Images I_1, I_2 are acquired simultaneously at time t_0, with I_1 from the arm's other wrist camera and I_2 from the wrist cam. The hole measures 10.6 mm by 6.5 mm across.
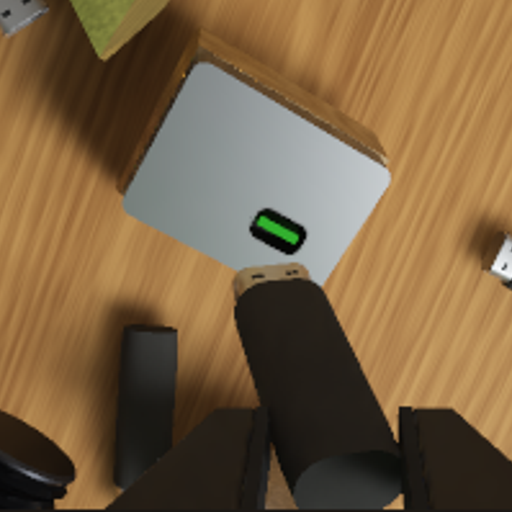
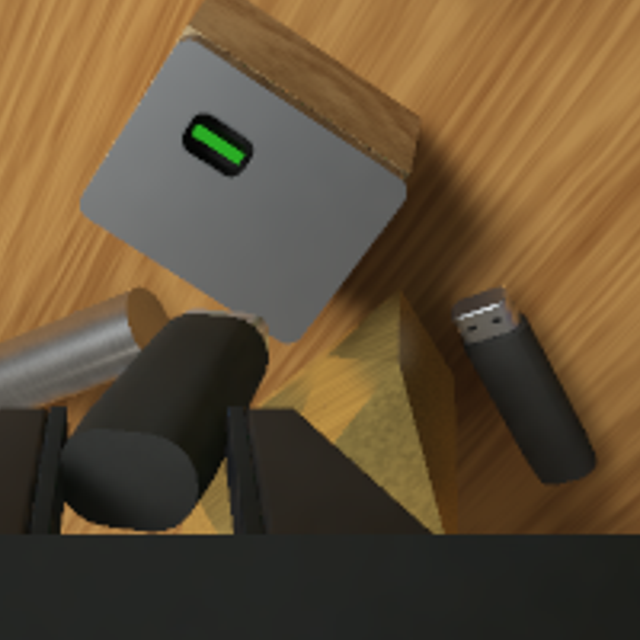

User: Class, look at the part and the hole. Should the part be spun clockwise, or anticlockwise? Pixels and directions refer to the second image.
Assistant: clockwise
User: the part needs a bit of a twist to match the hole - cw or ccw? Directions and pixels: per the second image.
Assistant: cw
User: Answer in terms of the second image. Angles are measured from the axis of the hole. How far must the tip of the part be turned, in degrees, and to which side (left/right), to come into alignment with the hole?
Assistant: 7.8 degrees, left
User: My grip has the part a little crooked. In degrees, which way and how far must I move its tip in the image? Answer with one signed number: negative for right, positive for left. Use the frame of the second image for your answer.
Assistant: 7.8°
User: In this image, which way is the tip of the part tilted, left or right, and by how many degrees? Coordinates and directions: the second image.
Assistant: Right, 7.8 degrees
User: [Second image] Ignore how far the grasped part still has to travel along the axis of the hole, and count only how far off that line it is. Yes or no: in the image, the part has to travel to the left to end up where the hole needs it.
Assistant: Yes
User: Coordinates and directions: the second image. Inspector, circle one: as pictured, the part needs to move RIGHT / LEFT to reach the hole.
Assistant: Left
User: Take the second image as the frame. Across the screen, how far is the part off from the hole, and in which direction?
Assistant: 3.6 mm to the right
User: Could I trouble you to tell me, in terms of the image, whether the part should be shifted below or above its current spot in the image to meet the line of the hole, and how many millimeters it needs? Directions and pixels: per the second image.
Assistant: Above, 11.7 mm
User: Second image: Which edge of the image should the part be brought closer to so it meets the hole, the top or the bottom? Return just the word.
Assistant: top
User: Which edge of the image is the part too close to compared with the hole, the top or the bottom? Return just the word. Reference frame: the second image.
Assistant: bottom
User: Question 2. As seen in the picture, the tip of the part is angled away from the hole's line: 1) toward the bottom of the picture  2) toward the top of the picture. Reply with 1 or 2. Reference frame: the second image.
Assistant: 1
